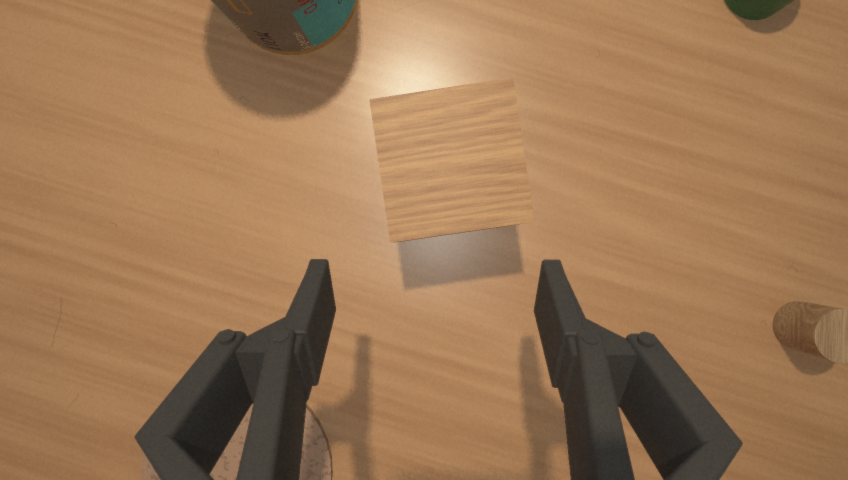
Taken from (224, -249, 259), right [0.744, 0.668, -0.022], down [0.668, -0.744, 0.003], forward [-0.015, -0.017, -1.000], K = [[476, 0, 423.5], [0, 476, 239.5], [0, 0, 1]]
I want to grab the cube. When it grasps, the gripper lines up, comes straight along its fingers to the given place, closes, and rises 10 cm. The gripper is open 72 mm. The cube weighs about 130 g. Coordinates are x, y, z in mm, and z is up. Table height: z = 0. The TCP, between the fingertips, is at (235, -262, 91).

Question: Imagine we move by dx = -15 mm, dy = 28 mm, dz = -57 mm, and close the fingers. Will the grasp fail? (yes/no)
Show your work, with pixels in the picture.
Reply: Open fingertips: (374, 208) and (527, 208)
Their height above the table: 34 mm
Way in: clear.
The fingers overlap it by 31 mm from their tips.
Width at the pads: 62 mm
Once gripped, the pads press on it head-on.
Weight: about 130 g
Center of mass: (449, 170)
The pads can hold that.
Answer: no

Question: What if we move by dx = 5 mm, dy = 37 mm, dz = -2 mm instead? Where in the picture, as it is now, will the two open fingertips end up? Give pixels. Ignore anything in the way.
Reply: (412, 217) and (615, 217)

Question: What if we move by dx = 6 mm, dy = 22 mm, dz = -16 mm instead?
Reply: (390, 249) and (578, 249)

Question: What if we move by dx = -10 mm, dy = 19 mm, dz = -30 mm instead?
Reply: (361, 228) and (534, 228)

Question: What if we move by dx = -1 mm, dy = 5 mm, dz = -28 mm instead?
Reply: (354, 268) and (529, 268)
